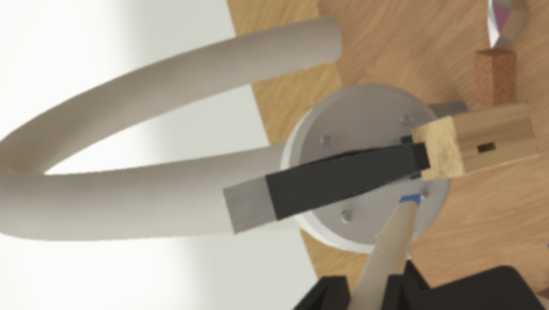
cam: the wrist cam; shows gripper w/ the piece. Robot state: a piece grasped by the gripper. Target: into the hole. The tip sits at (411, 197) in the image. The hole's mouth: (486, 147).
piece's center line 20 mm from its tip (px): (397, 232)
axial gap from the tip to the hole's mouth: 3.0 mm
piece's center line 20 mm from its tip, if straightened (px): (444, 195)
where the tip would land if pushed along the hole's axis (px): (407, 197)
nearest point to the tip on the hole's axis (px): (491, 146)
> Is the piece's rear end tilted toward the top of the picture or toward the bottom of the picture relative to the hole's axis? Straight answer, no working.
down
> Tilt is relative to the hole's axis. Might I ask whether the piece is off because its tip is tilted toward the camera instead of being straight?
No
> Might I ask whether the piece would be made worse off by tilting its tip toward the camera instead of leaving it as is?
No
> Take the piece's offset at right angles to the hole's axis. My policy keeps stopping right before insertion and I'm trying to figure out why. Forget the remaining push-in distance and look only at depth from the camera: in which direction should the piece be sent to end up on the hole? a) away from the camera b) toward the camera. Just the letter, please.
a
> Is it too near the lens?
Yes
